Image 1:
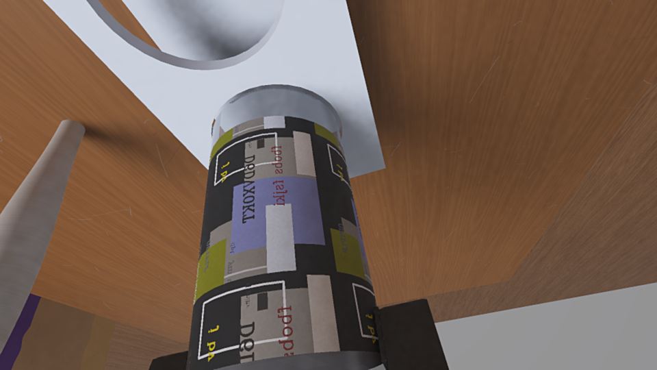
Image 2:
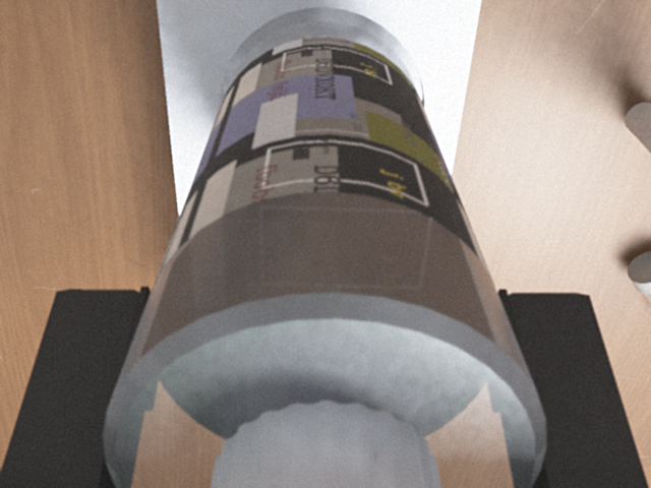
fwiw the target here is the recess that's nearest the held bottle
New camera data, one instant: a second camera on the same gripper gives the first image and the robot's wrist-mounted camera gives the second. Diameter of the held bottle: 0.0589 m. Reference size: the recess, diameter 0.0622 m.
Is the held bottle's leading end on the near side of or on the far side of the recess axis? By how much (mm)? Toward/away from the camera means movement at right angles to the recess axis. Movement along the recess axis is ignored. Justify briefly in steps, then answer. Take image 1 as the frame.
Image 1: leading end at [277, 136], recess at [278, 138]
Image 2: leading end at [321, 119], recess at [321, 115]
Let g be the gap along the axis, d the offset away from image 1's camera, and s the offset to the right in image 1
s ≈ -0.6 mm
In image 1 it looks -0.8 mm out along the axis: 0.7 g + 0.71 d = -0.8
In image 2 it looks 1.5 mm out along the axis: 0.37 g - 0.85 d - 0.37 s = 1.5
Solving: g = 0.3 mm, d = -1.4 mm
Answer: near side, 1.4 mm
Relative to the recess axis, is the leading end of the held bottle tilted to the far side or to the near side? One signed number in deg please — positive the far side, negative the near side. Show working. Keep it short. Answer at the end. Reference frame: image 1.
If it were straight, the held bottle would be seen about 45° from end-on
It's seen about 45° from end-on
Its tail end leans 45 - 45 = 0°
Answer: 0
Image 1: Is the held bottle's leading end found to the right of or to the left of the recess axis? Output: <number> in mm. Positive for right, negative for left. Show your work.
Leading end at [277, 136], recess at [278, 138]
Gap along the axis ≈ 0.2 mm
Pushed straight in, it lands at [277, 136]
Its miss has a component of 1.2 px left
Scale that way ≈ 2.09 px/mm
Offset = 1.2 / 2.09 = 0.6 mm
Answer: -0.6
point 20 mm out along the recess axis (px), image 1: [280, 170]
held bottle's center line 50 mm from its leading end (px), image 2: [322, 200]
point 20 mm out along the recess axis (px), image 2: [322, 142]
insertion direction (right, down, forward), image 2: [-0.01, -0.55, 0.84]
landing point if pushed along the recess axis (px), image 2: [321, 119]
